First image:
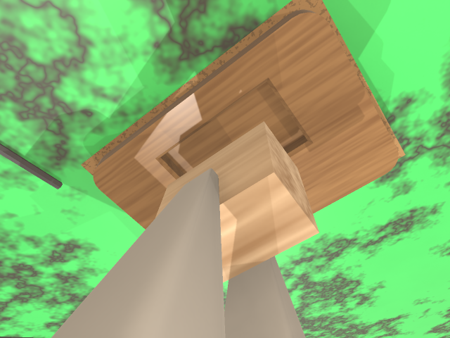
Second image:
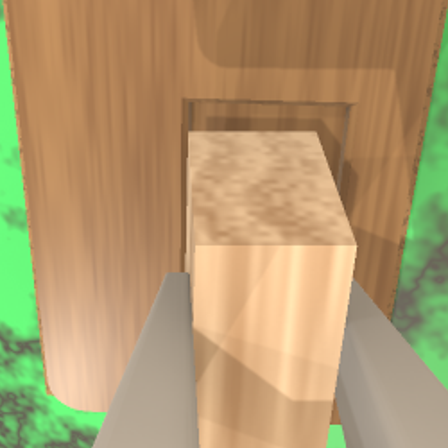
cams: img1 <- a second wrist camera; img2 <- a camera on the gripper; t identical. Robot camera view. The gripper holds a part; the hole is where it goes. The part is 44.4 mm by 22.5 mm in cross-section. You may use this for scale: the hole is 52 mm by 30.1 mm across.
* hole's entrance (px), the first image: x=233, y=150
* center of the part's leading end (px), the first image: x=231, y=176
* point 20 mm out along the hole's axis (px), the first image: x=235, y=177
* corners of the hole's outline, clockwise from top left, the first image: x=159, y=159, x=267, y=82, x=308, y=142, x=206, y=206
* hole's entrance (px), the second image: x=261, y=228
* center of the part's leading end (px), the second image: x=245, y=240
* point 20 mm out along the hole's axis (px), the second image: x=261, y=282
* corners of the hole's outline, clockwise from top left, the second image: x=188, y=105, x=351, y=109, x=322, y=333, x=186, y=326
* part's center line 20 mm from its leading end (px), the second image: x=254, y=301
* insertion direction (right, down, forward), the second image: [0.09, -0.57, 0.82]
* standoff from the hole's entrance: 0.0117 m
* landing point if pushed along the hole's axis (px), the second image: x=245, y=210
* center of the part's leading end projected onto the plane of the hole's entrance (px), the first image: x=230, y=161

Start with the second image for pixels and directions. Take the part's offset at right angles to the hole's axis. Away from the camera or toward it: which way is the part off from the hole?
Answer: toward

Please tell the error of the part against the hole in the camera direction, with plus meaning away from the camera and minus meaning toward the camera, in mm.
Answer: -4.1 mm

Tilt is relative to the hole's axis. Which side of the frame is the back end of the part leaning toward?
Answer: Right

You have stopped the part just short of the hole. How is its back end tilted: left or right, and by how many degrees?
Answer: Right, 5°
